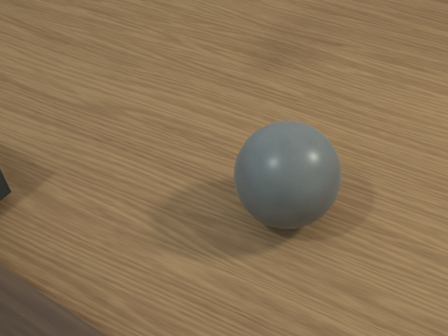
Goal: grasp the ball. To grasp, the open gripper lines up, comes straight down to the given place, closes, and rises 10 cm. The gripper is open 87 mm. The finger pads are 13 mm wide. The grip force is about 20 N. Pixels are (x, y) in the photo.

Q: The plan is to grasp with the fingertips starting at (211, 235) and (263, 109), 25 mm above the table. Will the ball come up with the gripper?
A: No
